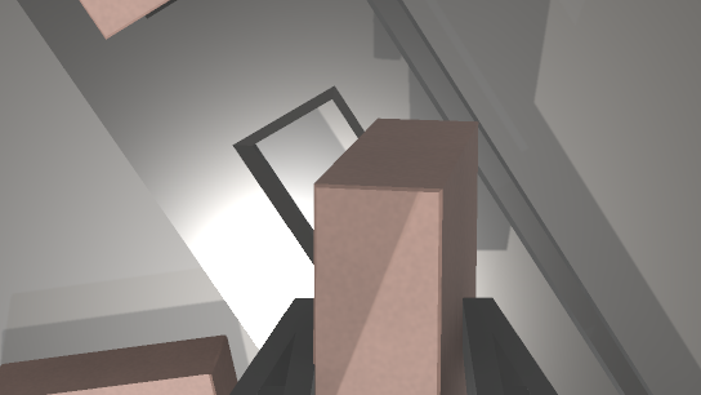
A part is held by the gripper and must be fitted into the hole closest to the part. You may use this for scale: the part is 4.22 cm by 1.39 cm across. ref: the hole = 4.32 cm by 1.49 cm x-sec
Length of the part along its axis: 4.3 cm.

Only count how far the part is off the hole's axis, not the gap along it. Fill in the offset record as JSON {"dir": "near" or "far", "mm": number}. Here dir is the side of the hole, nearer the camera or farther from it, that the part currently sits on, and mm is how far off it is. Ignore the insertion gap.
{"dir": "near", "mm": 7}
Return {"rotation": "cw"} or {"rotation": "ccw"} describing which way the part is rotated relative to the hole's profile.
{"rotation": "cw"}
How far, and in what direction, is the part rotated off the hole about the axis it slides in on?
32 degrees clockwise
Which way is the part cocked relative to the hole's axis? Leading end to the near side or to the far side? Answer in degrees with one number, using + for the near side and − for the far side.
-9
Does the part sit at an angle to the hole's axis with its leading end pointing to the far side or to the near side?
Far side
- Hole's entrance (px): [365, 239]
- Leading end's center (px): [426, 270]
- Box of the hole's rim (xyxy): [250, 102, 478, 370]
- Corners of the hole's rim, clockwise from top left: [250, 149], [330, 102], [478, 328], [399, 370]
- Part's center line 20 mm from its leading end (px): [406, 314]
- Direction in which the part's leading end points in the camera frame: [0.15, -0.09, 0.98]
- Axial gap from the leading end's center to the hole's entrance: 22 mm
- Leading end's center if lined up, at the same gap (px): [349, 304]
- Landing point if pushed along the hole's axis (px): [435, 208]
